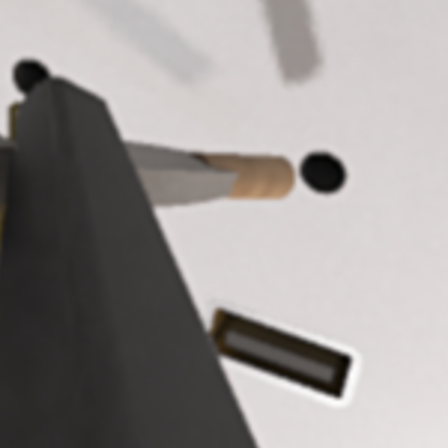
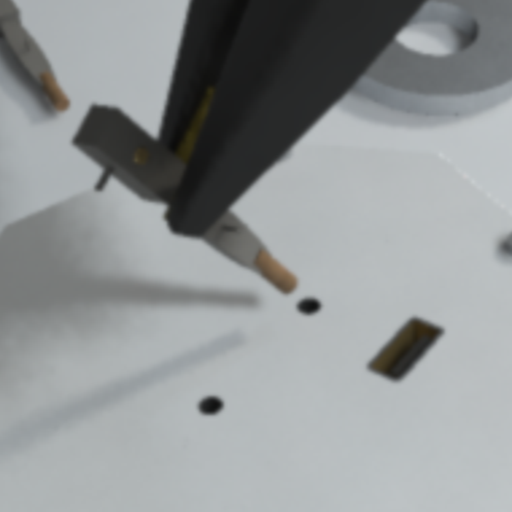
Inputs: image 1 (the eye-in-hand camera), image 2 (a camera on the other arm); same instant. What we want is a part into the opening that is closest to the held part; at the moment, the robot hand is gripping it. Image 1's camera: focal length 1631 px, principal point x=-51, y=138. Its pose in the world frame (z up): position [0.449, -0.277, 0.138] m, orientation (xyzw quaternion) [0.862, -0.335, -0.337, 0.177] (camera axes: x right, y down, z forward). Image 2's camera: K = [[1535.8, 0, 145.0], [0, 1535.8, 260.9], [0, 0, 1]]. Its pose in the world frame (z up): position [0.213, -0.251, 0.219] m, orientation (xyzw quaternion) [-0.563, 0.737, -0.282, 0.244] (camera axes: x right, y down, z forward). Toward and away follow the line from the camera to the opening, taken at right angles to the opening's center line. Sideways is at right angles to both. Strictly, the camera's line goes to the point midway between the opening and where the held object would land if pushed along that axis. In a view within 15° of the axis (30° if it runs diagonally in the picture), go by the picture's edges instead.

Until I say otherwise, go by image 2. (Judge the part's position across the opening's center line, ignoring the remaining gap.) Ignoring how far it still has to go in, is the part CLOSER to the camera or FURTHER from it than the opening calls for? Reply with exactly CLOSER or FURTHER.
CLOSER
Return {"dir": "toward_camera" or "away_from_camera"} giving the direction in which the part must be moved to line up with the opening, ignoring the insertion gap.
{"dir": "away_from_camera"}
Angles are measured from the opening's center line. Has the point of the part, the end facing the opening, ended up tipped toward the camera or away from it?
Away from it
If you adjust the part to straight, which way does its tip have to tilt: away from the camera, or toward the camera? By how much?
Toward the camera, 9.8 degrees
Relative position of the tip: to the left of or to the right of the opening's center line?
Left
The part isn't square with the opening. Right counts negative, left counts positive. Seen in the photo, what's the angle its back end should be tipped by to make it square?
-30.9°
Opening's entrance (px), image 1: x=322, y=172
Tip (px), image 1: x=278, y=177
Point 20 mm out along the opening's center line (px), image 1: x=246, y=295
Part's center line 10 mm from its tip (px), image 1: x=196, y=175
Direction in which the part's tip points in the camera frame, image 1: [0.75, 0.03, 0.66]
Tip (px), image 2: x=289, y=285
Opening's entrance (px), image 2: x=309, y=306
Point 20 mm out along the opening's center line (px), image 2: x=299, y=212
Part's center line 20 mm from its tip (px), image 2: x=214, y=224
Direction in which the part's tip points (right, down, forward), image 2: [0.63, 0.48, 0.61]
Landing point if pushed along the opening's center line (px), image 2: x=292, y=310
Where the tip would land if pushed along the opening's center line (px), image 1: x=299, y=146
